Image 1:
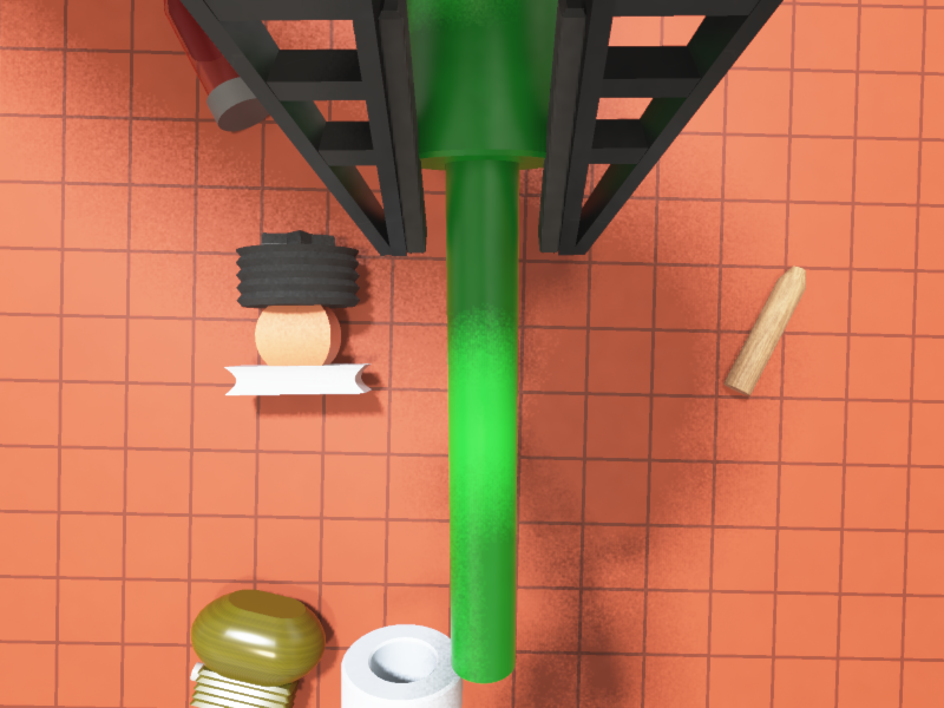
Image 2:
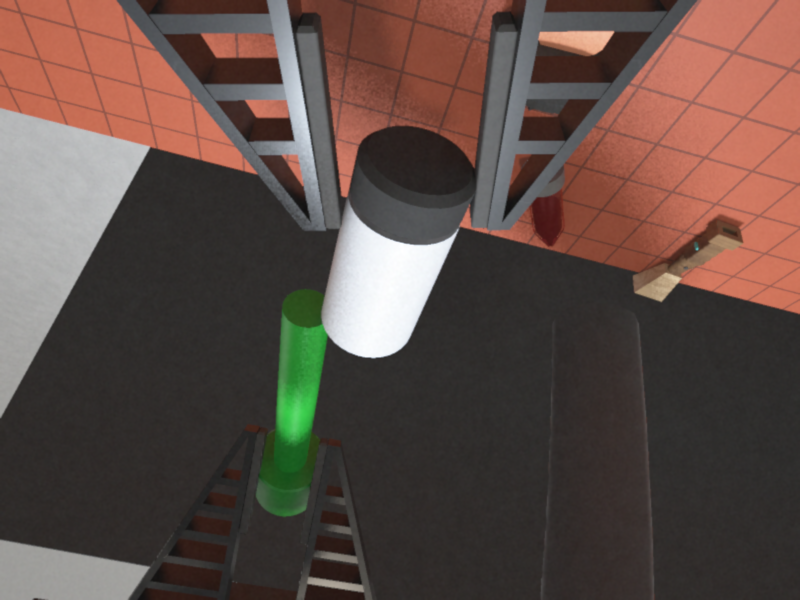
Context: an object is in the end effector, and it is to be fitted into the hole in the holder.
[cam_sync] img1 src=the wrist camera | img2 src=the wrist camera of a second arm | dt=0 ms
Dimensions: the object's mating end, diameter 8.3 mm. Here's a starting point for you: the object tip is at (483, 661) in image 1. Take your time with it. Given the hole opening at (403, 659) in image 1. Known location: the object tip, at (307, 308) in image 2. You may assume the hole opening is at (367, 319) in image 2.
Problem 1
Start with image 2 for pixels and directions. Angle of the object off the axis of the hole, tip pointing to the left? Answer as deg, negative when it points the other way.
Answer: 3
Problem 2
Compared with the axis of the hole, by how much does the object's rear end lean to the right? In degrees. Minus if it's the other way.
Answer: 3
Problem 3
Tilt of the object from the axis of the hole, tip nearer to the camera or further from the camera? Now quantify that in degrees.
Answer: 0 deg
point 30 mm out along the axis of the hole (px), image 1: (408, 438)
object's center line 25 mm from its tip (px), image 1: (482, 478)
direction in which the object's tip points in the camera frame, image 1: [0.01, 0.98, 0.18]
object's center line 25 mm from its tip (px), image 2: (298, 383)
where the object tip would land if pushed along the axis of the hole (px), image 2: (307, 306)
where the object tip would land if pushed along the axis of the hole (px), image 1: (483, 663)
